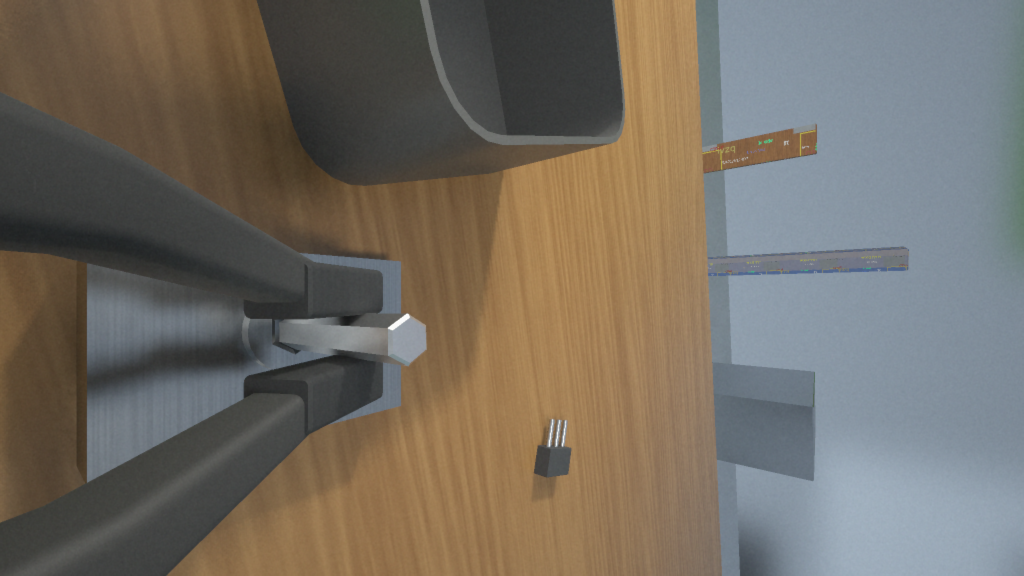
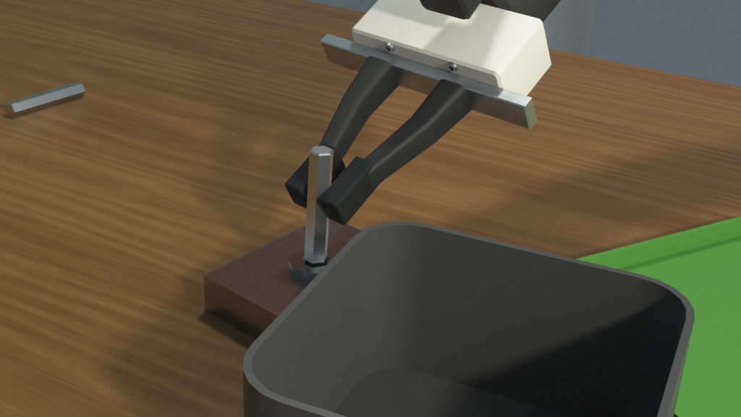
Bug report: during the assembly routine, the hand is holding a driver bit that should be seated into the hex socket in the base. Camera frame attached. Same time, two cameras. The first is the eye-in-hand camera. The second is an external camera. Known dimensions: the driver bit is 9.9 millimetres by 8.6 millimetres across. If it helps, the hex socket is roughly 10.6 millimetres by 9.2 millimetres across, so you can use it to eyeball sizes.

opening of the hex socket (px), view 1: [295, 329]
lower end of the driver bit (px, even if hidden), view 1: [295, 331]
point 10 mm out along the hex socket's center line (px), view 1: [313, 332]
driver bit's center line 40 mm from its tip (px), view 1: [380, 337]
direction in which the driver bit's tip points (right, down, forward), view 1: [-0.77, 0.02, 0.63]
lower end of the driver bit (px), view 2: [315, 259]
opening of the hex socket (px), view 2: [315, 259]
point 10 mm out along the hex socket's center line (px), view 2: [316, 238]
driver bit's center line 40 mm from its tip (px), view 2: [320, 172]
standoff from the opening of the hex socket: 0.3 mm
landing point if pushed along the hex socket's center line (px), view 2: [315, 259]
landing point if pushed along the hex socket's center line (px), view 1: [295, 330]

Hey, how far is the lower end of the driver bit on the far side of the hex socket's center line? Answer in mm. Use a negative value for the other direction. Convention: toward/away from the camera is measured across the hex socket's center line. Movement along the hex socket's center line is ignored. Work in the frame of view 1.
+0.1

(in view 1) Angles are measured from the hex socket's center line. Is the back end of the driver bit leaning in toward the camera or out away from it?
toward

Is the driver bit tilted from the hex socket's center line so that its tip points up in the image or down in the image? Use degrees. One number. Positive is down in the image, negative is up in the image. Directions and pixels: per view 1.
+1

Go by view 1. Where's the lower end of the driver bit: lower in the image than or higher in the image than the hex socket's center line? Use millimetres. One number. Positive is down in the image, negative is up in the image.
+0.3

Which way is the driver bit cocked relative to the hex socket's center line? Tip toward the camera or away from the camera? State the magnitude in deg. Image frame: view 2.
toward, 1 degree
